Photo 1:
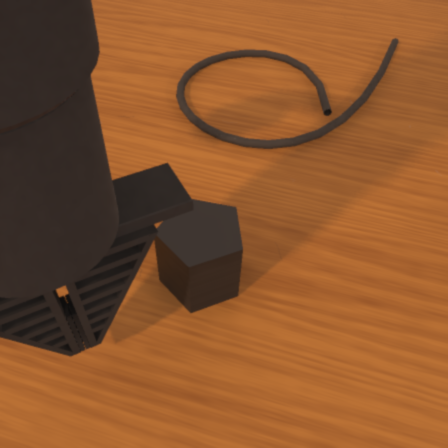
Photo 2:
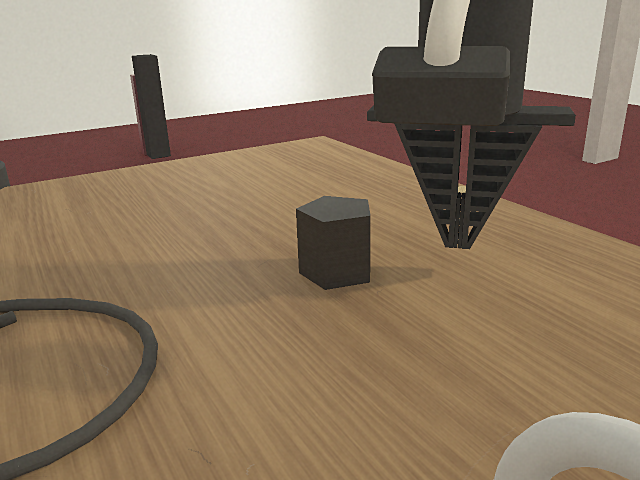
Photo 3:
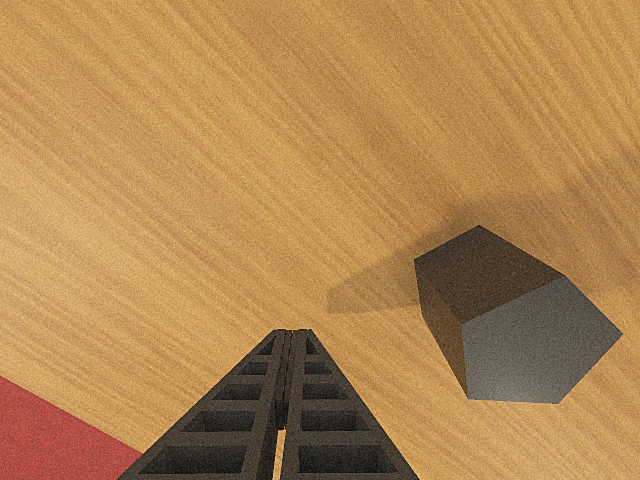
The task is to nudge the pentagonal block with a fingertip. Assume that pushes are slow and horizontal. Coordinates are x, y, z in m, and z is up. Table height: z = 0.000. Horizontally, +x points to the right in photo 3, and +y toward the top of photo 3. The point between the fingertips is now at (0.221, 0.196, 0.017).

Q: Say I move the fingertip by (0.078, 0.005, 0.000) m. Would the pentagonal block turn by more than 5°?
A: Yes
